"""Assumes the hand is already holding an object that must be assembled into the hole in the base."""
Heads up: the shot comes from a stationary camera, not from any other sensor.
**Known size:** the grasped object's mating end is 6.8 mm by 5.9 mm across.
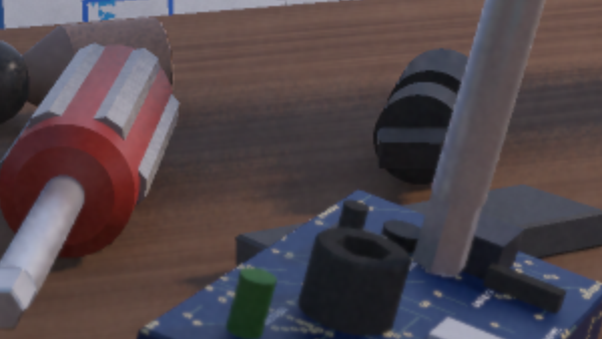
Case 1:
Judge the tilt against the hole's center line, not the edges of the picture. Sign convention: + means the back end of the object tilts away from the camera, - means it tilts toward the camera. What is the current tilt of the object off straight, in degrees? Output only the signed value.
-5

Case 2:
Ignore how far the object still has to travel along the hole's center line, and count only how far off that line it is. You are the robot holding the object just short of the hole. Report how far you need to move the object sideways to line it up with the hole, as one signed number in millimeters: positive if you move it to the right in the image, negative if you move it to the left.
-9.4 mm
